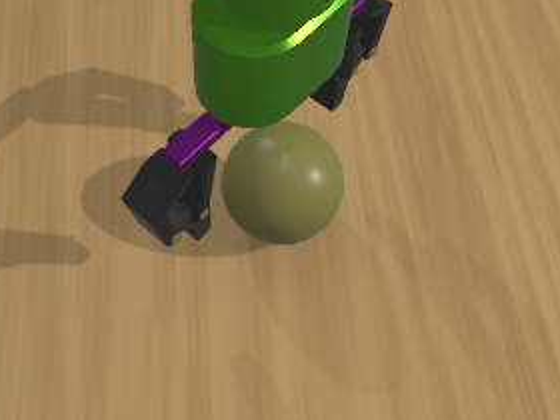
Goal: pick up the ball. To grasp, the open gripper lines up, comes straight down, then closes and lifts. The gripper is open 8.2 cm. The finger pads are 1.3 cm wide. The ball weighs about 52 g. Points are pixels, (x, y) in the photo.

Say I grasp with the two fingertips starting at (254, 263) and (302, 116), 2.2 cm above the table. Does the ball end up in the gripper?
Yes.
